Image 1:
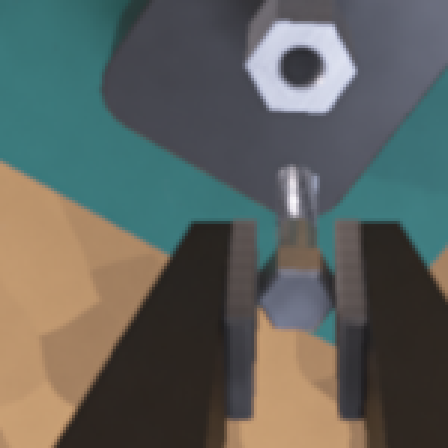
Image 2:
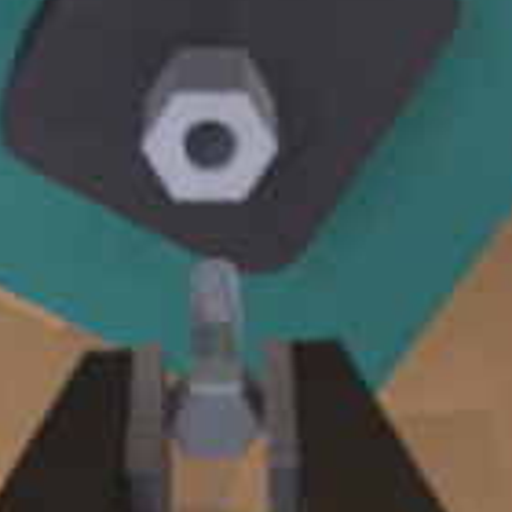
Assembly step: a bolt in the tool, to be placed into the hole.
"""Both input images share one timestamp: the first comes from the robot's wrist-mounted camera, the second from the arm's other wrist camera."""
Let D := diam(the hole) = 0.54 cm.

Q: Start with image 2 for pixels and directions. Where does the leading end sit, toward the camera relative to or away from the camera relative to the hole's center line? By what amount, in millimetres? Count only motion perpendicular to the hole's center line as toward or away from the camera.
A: 0 mm
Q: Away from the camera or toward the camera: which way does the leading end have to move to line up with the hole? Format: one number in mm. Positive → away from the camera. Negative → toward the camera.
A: 0
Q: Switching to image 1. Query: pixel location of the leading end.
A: [296, 181]
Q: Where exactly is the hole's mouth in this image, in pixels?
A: [301, 67]
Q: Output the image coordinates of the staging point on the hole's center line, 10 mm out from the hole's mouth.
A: [301, 105]
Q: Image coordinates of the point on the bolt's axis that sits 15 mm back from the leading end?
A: [296, 265]
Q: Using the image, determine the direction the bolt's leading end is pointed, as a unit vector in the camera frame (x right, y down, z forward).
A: [0.00, -0.38, 0.92]
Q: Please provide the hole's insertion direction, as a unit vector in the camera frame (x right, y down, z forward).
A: [0.00, -0.38, 0.92]
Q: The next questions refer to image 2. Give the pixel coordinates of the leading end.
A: [215, 278]
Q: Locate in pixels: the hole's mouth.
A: [209, 147]
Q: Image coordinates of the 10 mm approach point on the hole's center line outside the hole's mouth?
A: [209, 193]
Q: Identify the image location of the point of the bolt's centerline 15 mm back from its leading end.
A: [215, 380]
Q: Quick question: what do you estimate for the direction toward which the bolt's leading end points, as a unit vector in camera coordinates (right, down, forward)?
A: [0.00, -0.38, 0.92]
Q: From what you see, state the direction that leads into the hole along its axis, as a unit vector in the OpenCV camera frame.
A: [0.00, -0.38, 0.92]
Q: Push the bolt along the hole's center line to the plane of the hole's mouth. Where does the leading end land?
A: [215, 144]
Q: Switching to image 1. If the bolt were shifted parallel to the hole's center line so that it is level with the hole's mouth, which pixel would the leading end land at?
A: [296, 70]
